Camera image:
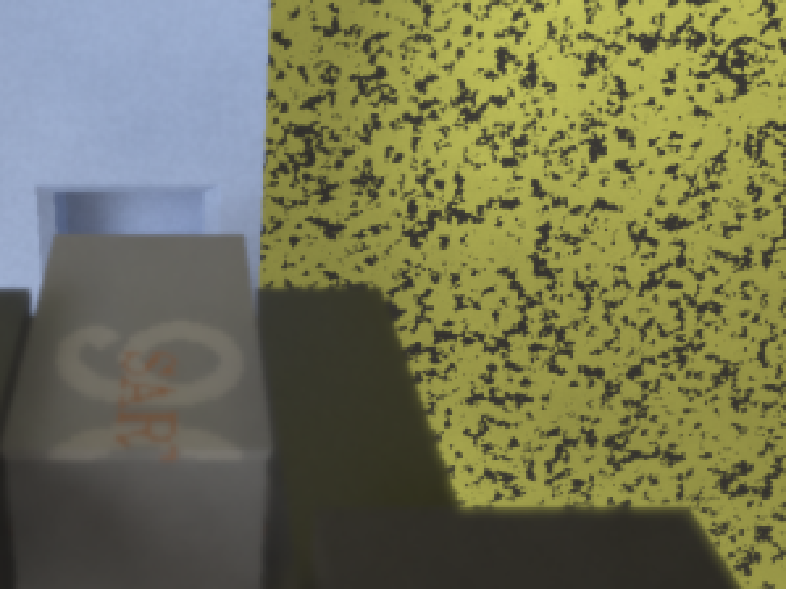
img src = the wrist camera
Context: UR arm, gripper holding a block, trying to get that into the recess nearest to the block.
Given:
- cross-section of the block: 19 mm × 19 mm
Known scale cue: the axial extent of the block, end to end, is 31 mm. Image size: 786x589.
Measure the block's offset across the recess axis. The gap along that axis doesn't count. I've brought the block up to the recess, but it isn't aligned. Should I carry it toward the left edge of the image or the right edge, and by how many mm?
The left edge, 2.8 mm
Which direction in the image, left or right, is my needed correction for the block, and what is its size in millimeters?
Left, 2.8 mm
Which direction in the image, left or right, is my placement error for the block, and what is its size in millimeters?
Right, 2.8 mm
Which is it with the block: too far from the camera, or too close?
Too close to the camera, 10.5 mm.
